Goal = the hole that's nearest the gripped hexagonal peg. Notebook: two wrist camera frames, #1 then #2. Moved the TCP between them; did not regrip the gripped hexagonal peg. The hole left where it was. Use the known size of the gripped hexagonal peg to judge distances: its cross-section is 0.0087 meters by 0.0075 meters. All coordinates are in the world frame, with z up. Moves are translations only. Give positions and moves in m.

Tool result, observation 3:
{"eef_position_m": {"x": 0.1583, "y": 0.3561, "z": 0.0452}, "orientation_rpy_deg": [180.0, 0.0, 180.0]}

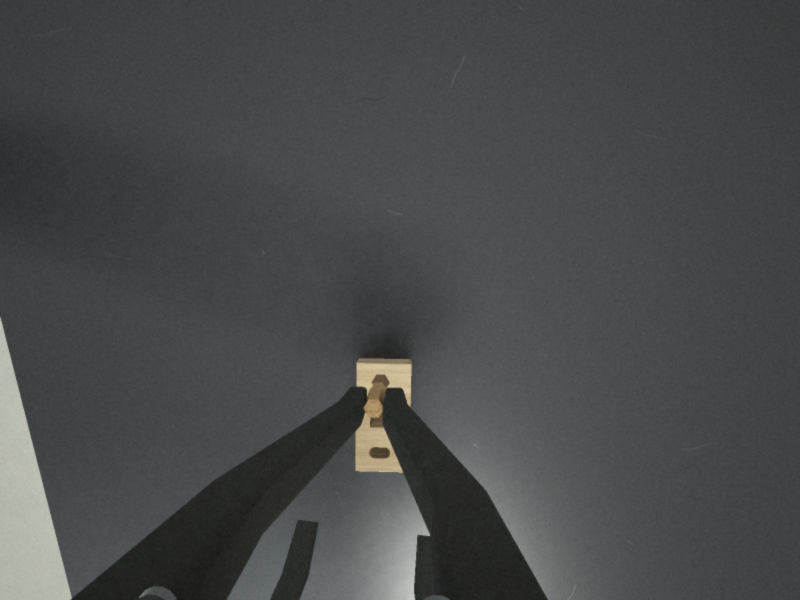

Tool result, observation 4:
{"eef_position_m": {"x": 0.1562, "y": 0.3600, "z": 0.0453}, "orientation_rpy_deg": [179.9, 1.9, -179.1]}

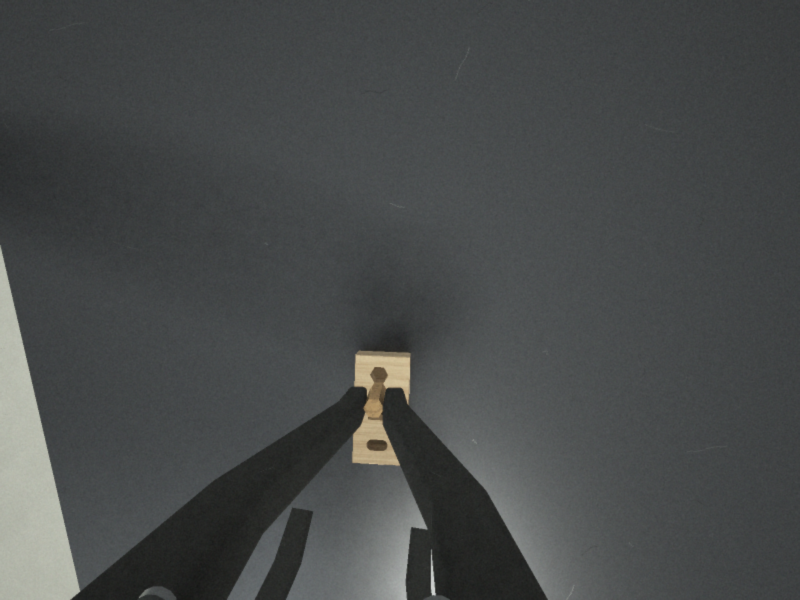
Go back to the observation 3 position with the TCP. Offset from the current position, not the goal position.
{"x": 0.0021, "y": -0.0039, "z": -0.0001}
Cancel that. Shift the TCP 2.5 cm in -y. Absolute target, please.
{"x": 0.1562, "y": 0.3350, "z": 0.0453}
